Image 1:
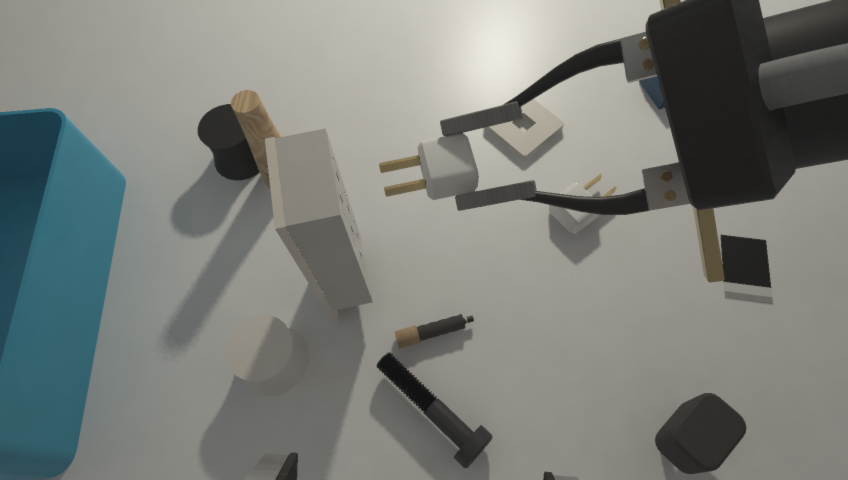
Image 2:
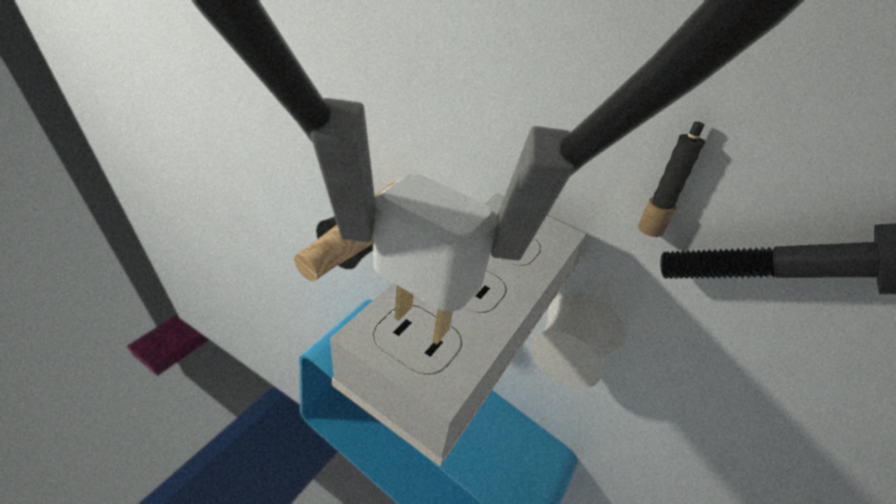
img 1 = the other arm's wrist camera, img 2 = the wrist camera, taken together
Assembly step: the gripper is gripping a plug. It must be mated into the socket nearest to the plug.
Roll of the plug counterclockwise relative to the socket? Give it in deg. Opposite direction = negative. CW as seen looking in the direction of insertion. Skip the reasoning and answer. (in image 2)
1
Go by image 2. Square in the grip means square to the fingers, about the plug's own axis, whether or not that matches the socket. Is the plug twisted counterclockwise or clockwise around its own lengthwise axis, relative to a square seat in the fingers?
Clockwise
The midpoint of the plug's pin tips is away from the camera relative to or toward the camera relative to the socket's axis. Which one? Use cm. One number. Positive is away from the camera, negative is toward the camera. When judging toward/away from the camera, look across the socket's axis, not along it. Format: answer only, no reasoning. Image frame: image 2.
-1.08
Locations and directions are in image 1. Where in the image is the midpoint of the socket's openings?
x=339, y=187
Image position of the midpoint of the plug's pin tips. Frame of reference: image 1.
x=382, y=180
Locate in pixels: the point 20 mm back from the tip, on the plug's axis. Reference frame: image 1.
x=425, y=171
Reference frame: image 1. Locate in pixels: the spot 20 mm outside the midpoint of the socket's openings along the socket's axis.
x=381, y=179
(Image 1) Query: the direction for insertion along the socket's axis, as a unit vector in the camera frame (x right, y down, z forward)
[-0.98, 0.21, -0.06]
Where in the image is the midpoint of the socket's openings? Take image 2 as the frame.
x=417, y=337
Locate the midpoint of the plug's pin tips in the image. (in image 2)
x=421, y=324
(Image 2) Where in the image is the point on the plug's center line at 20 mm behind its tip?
x=428, y=273
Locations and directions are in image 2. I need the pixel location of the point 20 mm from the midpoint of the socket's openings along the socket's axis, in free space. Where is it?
x=422, y=295
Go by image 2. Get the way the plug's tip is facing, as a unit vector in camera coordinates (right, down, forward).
[-0.12, 0.74, 0.67]
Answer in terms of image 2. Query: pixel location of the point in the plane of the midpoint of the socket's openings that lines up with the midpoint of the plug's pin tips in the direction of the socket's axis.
x=416, y=365
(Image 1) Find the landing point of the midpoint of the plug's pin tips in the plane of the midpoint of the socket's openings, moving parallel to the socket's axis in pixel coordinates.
x=338, y=189
